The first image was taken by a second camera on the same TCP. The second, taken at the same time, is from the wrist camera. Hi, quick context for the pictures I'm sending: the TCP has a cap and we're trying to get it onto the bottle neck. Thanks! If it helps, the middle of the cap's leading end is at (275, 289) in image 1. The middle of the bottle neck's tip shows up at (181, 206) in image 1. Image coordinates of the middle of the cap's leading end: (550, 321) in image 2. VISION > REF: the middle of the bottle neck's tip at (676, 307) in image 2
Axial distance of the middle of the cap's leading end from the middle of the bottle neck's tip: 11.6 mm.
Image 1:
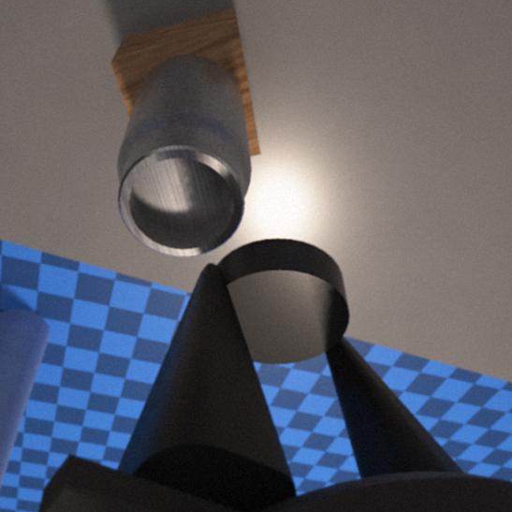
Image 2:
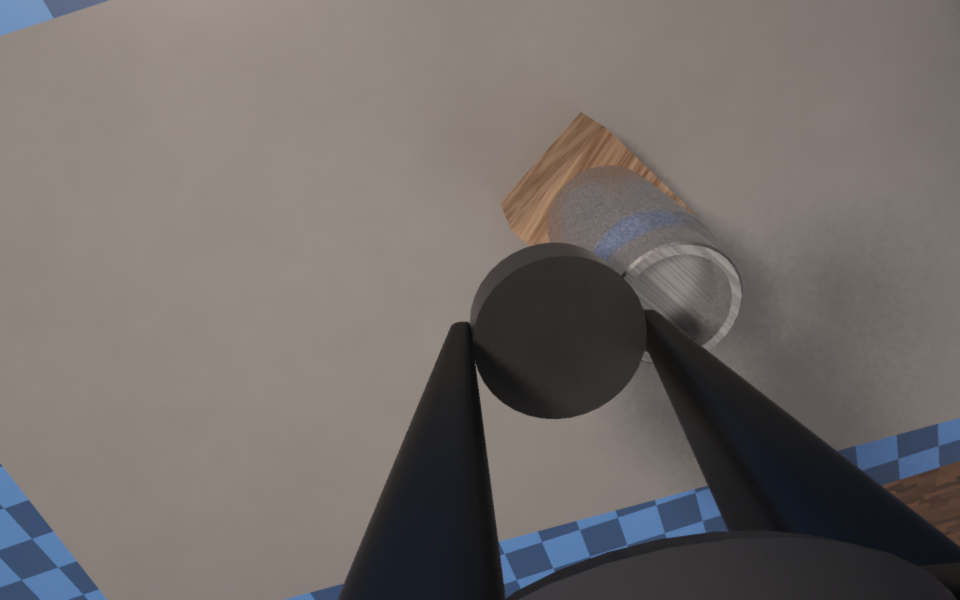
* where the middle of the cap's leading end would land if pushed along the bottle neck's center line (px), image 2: (543, 304)
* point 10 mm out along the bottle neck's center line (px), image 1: (180, 222)
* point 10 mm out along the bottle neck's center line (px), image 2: (688, 321)
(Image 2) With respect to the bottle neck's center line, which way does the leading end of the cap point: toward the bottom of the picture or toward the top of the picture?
down
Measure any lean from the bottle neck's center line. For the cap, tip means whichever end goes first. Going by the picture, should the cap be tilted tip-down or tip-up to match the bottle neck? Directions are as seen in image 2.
tip-up
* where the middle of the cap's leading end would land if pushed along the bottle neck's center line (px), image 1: (272, 269)
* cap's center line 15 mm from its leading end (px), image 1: (276, 320)
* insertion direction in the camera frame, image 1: [0.00, -0.63, 0.77]
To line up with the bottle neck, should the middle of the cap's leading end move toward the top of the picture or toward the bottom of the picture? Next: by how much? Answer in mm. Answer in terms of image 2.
down, 2.3 mm
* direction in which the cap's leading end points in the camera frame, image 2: [-0.06, -0.31, 0.95]
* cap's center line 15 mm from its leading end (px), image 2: (559, 340)
